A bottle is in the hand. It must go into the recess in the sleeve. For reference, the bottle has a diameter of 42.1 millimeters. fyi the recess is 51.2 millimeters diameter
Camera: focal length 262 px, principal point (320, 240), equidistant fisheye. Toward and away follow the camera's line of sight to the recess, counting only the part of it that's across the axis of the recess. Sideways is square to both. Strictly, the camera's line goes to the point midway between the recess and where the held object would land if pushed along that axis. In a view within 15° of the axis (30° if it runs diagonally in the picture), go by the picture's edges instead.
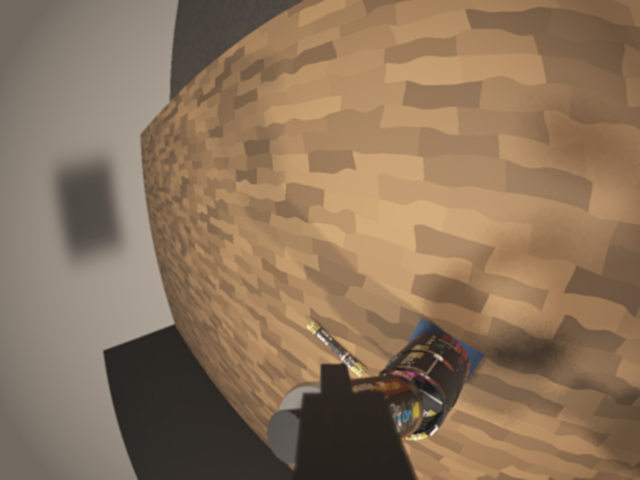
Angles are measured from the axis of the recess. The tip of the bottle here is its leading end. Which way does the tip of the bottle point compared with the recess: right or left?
Right

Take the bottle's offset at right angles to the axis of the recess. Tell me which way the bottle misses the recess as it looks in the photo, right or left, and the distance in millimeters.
Left, 5 millimeters

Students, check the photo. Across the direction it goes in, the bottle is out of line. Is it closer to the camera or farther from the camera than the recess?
Closer

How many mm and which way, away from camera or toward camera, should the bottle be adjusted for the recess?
5 mm away from the camera.

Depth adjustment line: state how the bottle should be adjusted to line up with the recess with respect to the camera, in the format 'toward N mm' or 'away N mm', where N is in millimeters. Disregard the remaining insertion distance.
away 5 mm

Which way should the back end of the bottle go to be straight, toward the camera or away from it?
Away from the camera, by 17.3°.

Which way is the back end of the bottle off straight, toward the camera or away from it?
Toward the camera, by 17.3°.
